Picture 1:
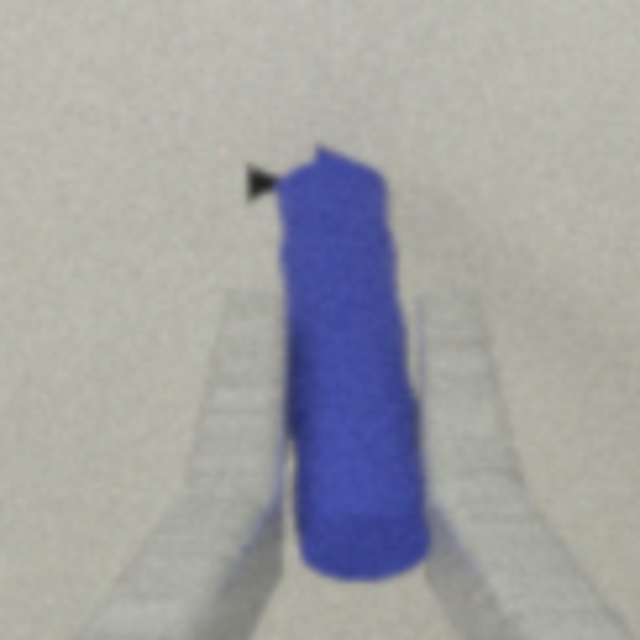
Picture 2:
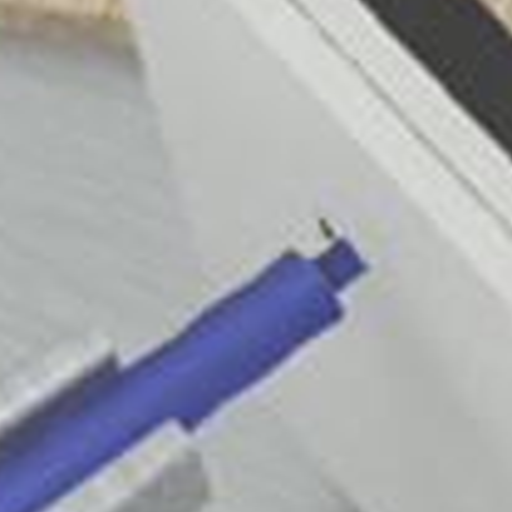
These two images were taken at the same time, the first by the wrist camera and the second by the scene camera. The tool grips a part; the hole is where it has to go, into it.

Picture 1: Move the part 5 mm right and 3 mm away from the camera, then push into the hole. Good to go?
Not yet. That move goes the wrong way. Tilt the part's rear end 3 deg left, pivoting on its tip. Shift the part 5 mm left and 3 mm away from the camera. Then push it straight in.
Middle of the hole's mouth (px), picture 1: (261,182)
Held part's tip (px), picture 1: (329,161)
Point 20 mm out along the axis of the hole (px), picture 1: (252,341)
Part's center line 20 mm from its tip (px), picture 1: (343,312)
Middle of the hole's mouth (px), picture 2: (327,230)
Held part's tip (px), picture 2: (354,254)
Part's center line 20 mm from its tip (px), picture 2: (180,384)
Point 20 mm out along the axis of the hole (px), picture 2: (149,353)
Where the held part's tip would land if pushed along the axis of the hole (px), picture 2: (357,253)
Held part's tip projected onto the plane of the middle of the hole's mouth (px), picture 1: (329,159)
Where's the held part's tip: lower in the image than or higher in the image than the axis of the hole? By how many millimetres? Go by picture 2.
3 mm lower
